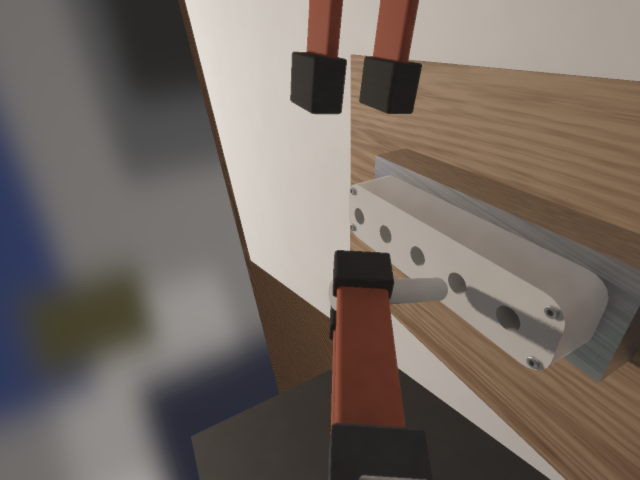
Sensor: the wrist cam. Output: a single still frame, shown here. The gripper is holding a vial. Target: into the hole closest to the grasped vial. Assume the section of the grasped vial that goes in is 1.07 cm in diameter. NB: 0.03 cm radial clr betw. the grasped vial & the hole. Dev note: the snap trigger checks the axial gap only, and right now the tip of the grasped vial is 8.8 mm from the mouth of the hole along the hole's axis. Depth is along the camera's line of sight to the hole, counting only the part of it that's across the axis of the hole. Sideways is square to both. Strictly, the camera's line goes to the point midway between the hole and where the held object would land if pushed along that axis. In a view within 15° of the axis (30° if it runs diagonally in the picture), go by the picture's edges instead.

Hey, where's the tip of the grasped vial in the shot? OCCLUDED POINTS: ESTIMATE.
(439, 289)
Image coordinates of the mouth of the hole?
(457, 283)
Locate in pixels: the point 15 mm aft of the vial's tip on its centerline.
(415, 290)
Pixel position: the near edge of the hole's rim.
(464, 280)
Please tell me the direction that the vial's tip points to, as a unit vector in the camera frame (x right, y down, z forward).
[0.88, 0.03, 0.47]
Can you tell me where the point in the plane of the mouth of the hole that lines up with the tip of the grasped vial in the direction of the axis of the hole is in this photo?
(453, 282)
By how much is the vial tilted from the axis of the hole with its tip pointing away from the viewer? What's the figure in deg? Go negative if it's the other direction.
+11.1
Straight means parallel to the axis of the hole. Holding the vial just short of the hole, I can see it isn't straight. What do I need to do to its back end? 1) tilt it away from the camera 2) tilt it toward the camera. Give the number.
1
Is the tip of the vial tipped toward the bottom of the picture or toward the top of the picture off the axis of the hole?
Down
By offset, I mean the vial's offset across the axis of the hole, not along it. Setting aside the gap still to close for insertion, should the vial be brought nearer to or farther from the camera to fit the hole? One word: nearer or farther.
nearer
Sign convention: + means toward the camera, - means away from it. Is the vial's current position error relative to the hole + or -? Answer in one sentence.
The error is -.
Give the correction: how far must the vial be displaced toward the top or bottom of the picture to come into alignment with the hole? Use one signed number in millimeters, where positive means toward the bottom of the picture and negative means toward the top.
+0.9 mm
